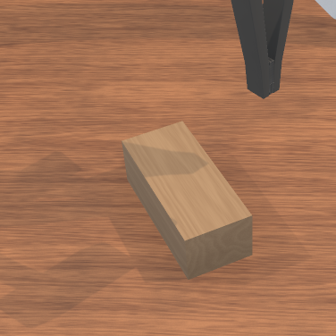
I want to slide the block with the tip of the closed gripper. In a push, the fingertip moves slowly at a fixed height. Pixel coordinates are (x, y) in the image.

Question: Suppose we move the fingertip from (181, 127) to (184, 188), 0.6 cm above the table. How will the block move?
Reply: It slides along with almost no turn.
